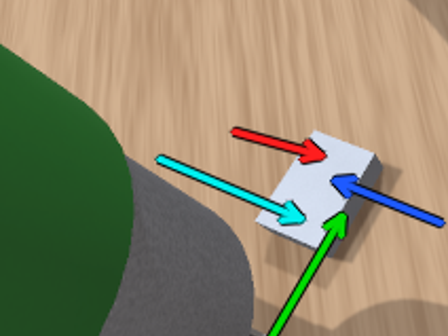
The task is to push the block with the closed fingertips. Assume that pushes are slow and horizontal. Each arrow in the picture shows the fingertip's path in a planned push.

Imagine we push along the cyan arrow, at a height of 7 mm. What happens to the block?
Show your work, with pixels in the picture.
The push goes from (159, 159) to (300, 218).
In the picture, it goes mostly right.
The center of mass is at (322, 192).
The push's line passes below the center of mass.
Pushing right, below the center of mass, turns it counterclockwise.
Answer: It slides, and turns counterclockwise by about 20° (seen from above).
